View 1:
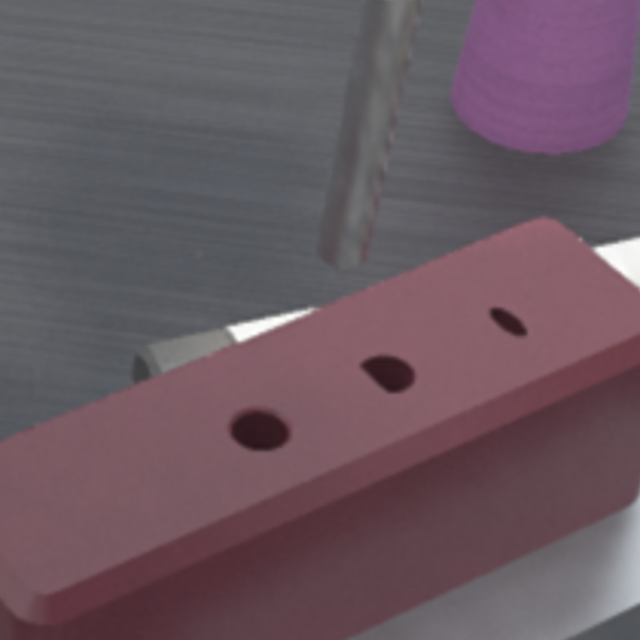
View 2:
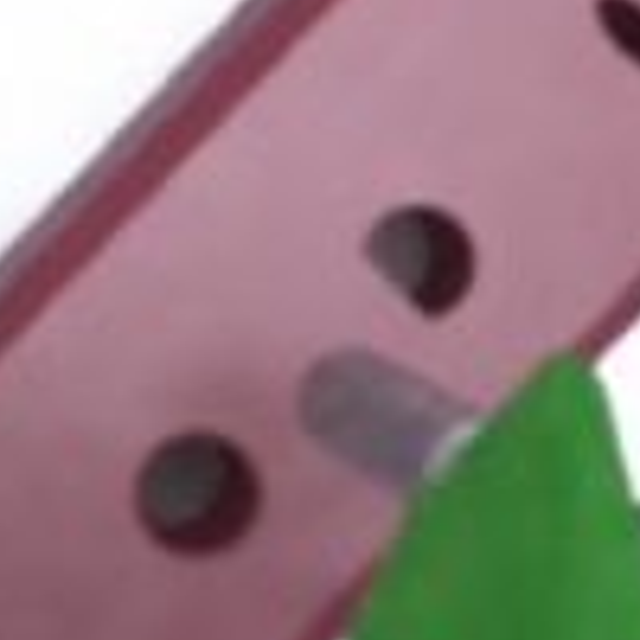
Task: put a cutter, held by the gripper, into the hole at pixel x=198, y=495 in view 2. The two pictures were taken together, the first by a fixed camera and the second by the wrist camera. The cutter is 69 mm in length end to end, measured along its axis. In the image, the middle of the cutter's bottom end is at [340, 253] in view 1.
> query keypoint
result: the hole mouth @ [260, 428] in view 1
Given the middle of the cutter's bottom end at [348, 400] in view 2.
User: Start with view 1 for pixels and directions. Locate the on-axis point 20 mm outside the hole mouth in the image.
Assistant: [277, 270]

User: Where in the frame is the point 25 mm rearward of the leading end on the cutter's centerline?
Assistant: [385, 37]

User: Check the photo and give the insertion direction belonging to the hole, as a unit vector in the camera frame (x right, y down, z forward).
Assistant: [0.03, 0.70, 0.72]

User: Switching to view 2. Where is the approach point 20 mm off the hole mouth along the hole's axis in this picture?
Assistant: [239, 530]

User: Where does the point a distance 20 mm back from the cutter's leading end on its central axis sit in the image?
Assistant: [434, 451]

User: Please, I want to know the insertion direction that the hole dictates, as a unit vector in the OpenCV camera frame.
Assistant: [-0.16, -0.08, 0.98]

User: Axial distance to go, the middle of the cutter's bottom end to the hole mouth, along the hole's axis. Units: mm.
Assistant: 18.6 mm

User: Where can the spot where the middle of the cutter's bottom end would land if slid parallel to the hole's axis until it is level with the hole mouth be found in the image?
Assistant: [302, 377]

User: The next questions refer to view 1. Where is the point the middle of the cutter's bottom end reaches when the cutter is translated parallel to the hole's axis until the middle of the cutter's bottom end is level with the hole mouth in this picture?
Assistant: [321, 400]

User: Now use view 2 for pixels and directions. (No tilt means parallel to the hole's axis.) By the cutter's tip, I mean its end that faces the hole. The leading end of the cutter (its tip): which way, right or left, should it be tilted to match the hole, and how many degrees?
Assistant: Right, 3°

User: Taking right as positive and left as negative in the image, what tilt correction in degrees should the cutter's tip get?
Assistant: 3°

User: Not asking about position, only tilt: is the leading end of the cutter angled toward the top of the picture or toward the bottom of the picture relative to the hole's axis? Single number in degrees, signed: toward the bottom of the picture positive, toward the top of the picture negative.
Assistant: -2

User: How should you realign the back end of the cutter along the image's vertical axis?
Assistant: Tilt it up

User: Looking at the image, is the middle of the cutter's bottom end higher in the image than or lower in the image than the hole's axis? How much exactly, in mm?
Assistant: Higher, 5.6 mm
